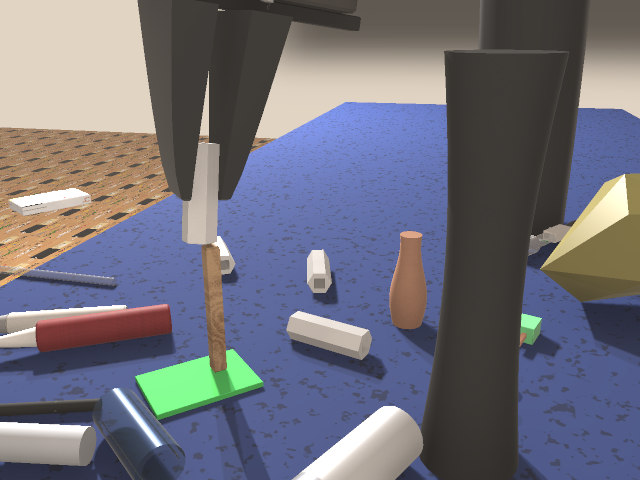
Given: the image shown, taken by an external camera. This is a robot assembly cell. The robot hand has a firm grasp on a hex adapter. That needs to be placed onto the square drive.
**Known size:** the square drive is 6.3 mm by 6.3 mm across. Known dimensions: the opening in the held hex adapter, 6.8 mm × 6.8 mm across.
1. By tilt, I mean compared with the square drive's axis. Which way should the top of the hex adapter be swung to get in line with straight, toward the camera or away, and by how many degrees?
Toward the camera, 8°

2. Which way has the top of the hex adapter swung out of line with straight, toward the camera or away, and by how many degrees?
Away from the camera, 8°

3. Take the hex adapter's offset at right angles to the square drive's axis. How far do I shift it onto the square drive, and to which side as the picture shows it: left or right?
4.5 mm to the right

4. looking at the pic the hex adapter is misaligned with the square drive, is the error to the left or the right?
to the left

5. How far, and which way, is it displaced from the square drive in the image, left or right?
4.5 mm left

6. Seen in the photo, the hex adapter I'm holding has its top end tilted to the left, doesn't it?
No

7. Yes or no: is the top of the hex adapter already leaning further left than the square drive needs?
no
